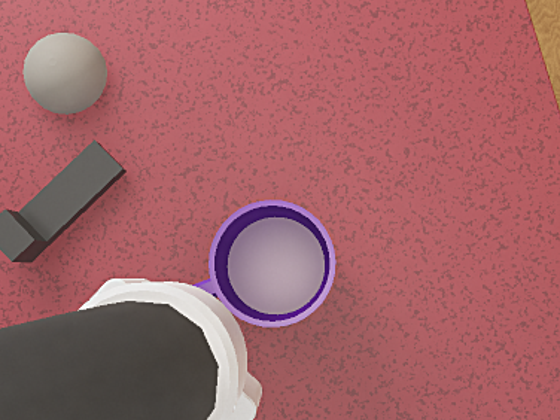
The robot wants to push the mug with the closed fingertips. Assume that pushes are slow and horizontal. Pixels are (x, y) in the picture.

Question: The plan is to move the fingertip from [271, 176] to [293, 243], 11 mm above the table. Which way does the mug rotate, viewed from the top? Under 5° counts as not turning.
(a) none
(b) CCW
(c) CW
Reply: c
